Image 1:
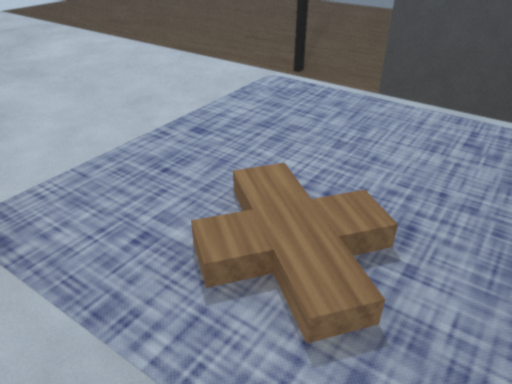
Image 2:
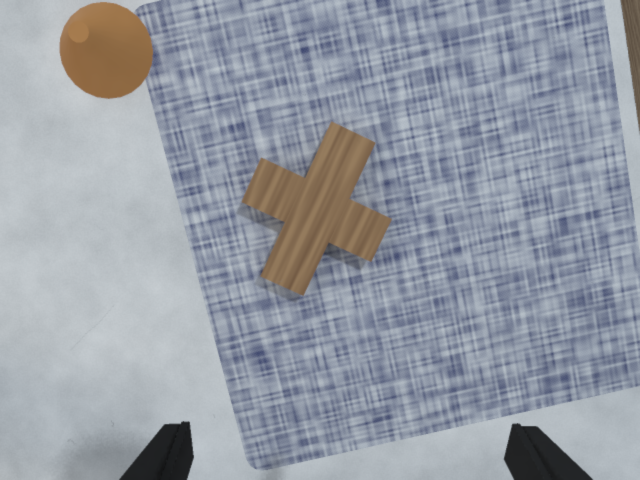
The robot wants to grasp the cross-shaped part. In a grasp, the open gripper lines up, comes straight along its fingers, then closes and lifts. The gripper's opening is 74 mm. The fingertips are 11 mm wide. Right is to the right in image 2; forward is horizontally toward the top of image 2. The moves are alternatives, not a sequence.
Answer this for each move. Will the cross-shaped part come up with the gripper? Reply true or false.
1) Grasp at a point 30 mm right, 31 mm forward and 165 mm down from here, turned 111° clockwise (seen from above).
true
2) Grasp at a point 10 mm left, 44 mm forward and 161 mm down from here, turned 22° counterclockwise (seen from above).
false
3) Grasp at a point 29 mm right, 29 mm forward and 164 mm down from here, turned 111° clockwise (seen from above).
true
